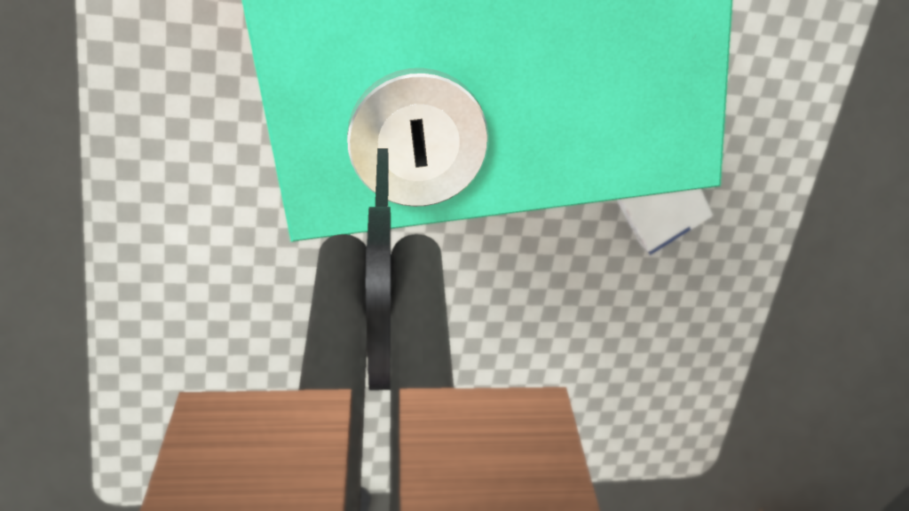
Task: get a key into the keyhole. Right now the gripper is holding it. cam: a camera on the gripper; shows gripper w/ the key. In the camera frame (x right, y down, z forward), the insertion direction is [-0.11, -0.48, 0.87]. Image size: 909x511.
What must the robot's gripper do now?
Tilt the key's back end 3 deg right, pivoting on its tip. Twist it 7 deg counterclockwise, as seen from its back end. Shift the key 6.8 mm right. Then push it straight in.

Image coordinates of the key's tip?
[383, 165]

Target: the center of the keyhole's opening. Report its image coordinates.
[418, 143]

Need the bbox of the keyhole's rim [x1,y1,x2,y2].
[409, 118, 427, 167]

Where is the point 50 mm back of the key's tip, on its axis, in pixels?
[379, 330]

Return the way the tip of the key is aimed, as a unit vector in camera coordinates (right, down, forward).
[-0.05, -0.50, 0.86]

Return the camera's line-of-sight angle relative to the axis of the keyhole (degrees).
22 deg

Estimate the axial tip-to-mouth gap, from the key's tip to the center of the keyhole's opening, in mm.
8.5 mm

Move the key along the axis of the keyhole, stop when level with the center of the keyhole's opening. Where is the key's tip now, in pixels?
[381, 146]
